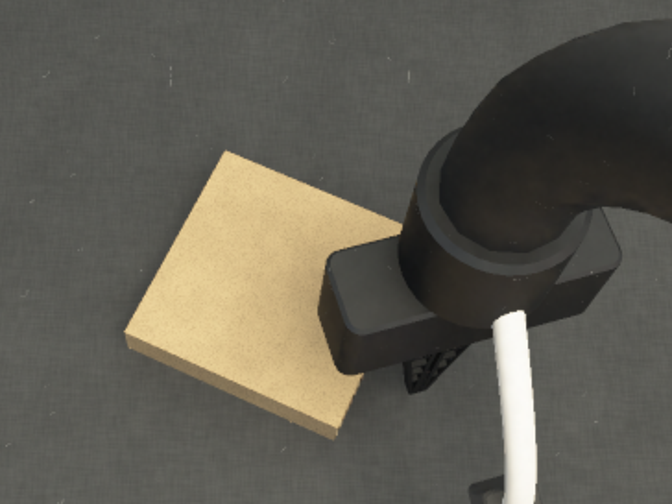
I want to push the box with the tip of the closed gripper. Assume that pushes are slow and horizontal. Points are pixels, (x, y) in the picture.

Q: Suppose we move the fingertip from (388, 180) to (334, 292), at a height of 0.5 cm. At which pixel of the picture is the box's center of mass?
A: (277, 290)

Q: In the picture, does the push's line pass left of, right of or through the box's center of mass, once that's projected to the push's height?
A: Right of it

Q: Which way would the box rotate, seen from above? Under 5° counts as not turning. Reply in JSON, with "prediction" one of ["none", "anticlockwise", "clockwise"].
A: {"prediction": "clockwise"}
